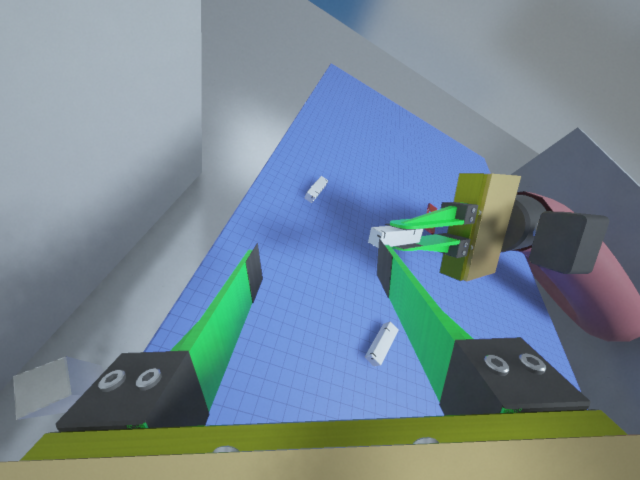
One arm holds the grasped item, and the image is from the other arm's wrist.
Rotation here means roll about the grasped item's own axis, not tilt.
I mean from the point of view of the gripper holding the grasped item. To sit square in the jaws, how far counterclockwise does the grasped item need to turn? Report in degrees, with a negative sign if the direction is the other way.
-8
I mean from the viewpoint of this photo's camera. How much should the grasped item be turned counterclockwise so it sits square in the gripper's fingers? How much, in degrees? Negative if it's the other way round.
8
